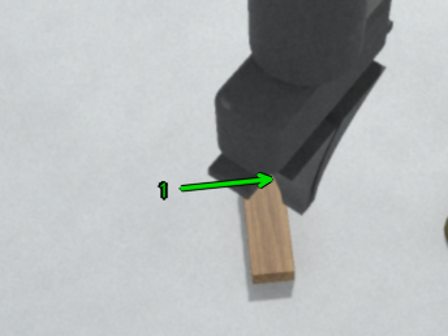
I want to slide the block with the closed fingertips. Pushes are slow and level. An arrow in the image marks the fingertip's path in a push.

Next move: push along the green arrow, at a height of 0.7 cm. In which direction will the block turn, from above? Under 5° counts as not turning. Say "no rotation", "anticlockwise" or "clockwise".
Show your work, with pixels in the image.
The push goes from [182, 188] to [270, 179].
In the image, it goes mostly right.
The center of mass is at [267, 226].
The push's line passes above the center of mass.
Pushing right, above the center of mass, turns it clockwise.
Answer: clockwise
